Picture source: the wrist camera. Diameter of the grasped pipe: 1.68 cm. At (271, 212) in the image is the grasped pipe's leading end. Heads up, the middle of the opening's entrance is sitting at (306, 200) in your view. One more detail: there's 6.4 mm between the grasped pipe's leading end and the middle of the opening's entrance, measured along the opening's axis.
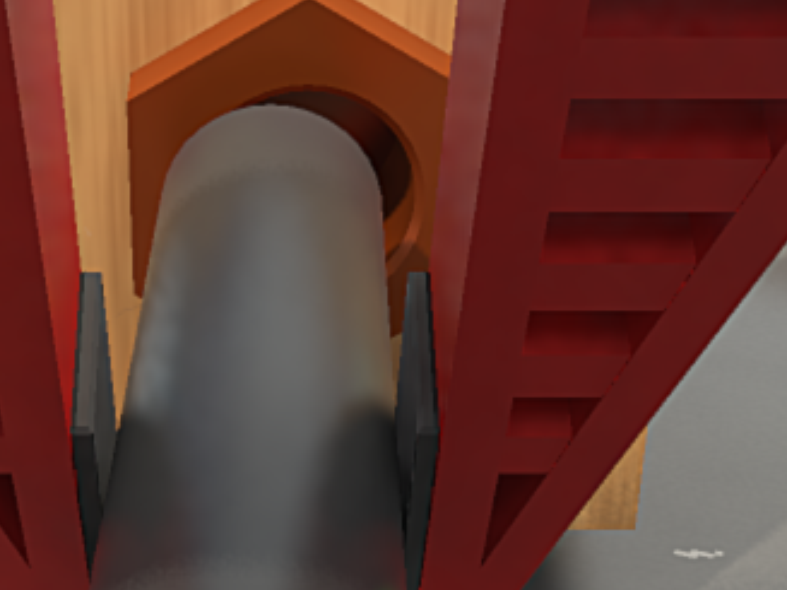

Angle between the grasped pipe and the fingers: 65°
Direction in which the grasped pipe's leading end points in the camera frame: [0.03, -0.54, 0.84]
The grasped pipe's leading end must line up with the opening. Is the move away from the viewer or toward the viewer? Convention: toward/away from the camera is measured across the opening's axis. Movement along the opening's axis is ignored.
Away
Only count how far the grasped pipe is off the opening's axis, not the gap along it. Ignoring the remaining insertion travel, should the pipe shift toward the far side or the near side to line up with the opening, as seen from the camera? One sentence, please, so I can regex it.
It should shift toward the far side.
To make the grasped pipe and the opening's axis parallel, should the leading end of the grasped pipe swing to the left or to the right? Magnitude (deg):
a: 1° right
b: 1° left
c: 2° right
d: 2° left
d
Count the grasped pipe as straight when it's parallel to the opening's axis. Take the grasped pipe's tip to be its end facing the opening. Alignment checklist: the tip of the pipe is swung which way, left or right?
right
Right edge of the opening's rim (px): (415, 196)
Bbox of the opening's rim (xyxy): [197, 94, 415, 300]
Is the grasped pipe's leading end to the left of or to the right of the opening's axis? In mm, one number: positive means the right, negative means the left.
-2.7
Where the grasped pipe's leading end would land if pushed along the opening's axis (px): (270, 181)
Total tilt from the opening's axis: 2°
